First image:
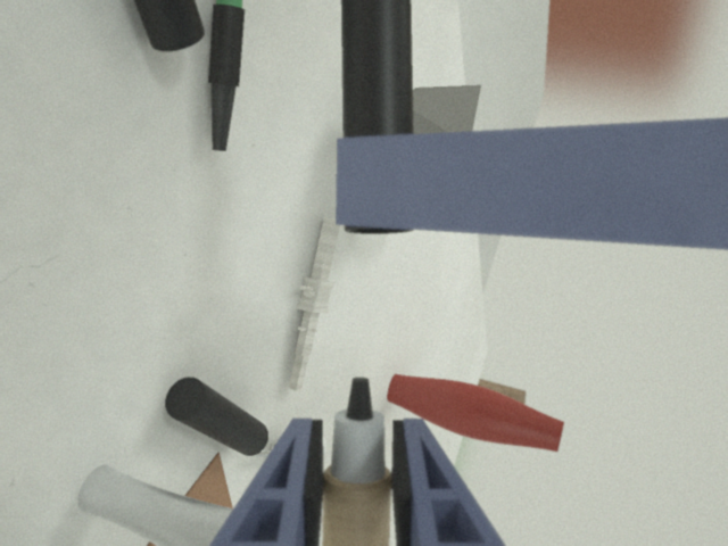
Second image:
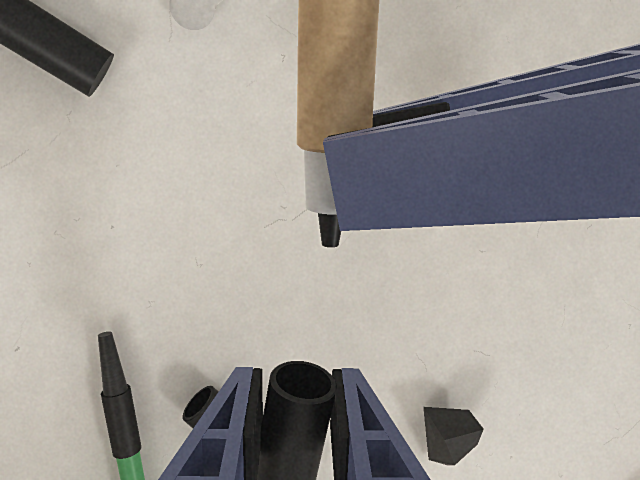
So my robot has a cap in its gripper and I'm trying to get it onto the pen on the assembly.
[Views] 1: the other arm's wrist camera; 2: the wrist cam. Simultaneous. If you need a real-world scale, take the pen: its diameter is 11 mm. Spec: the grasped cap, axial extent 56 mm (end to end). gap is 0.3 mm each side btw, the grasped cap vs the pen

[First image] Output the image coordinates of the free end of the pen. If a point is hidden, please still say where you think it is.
[360, 379]
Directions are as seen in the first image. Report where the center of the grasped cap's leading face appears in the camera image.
[379, 230]
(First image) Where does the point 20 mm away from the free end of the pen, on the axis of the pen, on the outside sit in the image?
[363, 277]
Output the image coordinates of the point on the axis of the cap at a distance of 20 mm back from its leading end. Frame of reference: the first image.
[378, 130]
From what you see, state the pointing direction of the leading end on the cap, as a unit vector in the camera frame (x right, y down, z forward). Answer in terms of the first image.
[0.01, 1.00, -0.04]
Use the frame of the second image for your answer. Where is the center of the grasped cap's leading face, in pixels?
[303, 380]
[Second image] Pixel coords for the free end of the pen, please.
[330, 244]
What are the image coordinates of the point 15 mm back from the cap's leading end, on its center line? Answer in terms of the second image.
[292, 436]
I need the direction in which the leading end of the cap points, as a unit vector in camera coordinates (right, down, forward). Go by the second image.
[0.17, -0.91, -0.37]
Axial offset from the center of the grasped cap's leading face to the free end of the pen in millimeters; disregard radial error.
29 mm
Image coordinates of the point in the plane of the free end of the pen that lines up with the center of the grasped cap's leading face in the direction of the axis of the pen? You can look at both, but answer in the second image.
[306, 248]
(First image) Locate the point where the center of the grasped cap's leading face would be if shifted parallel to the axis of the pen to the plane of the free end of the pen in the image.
[375, 373]
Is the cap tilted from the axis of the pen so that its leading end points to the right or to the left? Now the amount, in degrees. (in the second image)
9° right
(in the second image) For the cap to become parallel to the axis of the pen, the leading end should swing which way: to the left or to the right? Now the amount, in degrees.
9° left
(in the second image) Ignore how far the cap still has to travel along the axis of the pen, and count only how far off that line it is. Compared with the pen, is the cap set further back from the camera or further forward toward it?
Further forward
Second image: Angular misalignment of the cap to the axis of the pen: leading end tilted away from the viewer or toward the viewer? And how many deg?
3° toward
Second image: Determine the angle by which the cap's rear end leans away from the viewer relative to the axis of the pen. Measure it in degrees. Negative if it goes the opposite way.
3
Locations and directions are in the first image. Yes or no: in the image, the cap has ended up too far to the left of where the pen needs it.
No
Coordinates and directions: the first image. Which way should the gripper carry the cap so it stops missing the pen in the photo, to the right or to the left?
It should carry it to the left.
